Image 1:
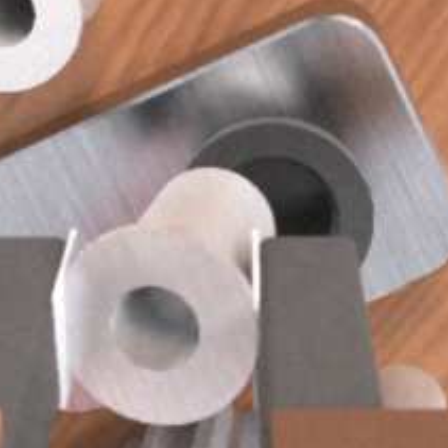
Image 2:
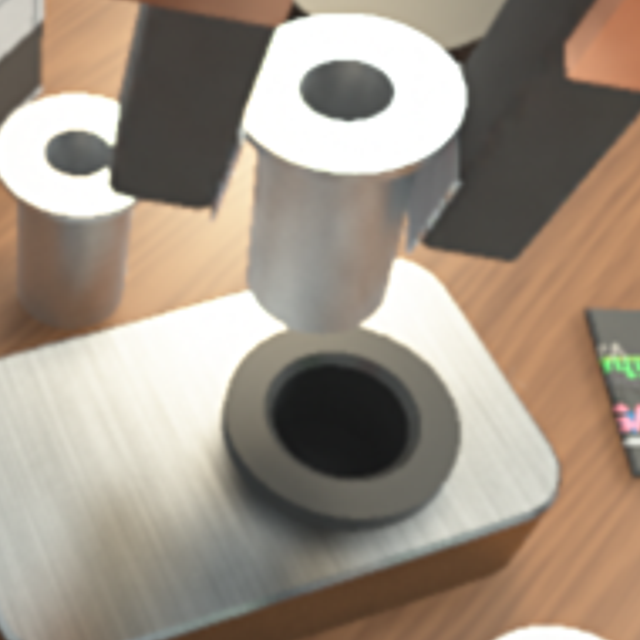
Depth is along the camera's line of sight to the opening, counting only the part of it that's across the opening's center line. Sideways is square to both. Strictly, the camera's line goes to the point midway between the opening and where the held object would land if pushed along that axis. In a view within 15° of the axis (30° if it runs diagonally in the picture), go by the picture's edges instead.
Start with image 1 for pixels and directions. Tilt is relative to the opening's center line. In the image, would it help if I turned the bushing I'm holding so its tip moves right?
No
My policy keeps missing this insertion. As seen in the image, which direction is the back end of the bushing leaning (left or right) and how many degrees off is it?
Left, 6 degrees
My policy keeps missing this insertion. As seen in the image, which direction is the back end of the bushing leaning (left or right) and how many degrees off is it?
Left, 6 degrees
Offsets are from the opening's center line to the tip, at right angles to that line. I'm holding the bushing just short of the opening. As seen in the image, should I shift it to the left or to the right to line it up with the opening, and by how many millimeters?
To the right, 9 mm
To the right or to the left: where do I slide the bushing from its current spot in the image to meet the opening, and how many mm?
To the right, 9 mm
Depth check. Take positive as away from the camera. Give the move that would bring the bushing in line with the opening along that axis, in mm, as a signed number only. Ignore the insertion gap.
+5
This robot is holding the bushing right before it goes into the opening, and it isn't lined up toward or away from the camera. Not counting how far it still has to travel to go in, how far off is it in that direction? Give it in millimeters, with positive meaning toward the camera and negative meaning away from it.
+5 mm
